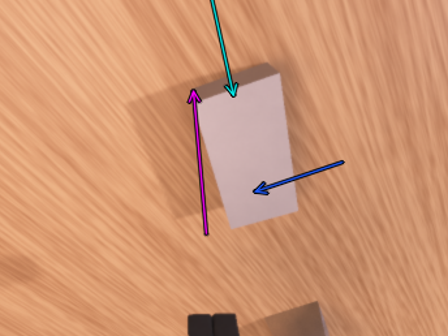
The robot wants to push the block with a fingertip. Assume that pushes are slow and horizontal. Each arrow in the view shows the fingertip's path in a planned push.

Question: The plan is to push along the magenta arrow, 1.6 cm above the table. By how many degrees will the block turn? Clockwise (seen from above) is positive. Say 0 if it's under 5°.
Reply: 9
